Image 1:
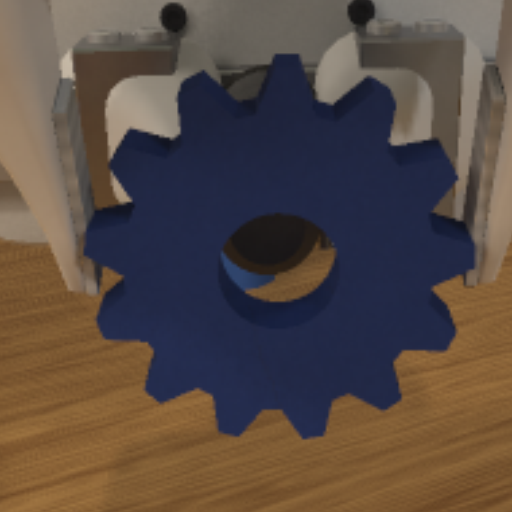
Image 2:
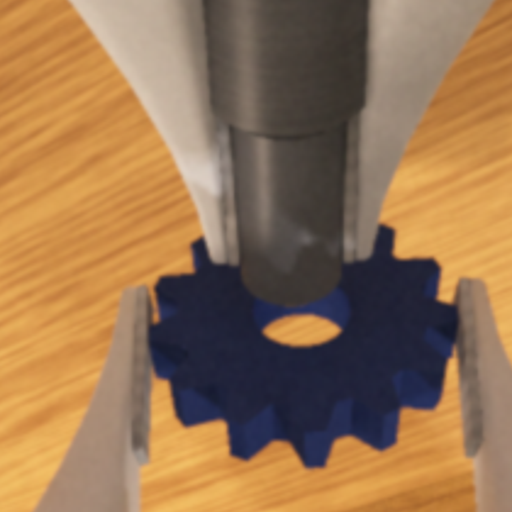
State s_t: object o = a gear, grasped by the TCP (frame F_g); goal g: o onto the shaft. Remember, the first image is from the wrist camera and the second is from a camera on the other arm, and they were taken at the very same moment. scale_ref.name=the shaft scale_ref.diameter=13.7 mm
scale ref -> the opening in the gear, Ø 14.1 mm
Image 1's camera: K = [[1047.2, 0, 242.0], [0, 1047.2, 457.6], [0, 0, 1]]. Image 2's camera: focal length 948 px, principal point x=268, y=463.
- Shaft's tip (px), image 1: x=267, y=228
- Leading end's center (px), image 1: x=278, y=248
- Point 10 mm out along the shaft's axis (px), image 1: x=266, y=253
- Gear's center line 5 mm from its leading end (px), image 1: x=278, y=262
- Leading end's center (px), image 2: x=301, y=309
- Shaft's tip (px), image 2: x=291, y=283
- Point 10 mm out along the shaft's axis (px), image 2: x=292, y=335
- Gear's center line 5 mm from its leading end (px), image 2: x=301, y=333
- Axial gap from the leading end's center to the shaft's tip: 0.006 m
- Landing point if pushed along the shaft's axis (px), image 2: x=301, y=279
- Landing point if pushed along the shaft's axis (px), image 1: x=278, y=234

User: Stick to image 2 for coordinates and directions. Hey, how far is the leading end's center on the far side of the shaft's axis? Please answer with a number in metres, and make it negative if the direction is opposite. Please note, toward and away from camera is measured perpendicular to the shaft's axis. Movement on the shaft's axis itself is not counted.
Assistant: 0.001

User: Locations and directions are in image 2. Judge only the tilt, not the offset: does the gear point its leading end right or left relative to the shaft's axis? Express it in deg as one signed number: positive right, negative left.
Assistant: 0

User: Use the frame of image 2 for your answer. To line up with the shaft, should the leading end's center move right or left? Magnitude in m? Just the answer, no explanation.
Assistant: Left, 0.001 m

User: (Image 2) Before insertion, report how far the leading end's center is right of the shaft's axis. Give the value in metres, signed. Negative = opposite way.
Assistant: 0.001

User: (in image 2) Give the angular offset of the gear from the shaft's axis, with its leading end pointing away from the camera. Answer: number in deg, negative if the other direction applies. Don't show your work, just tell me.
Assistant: -2

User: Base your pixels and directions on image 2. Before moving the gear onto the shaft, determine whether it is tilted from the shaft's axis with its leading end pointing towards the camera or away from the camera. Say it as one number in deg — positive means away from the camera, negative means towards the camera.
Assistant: -2
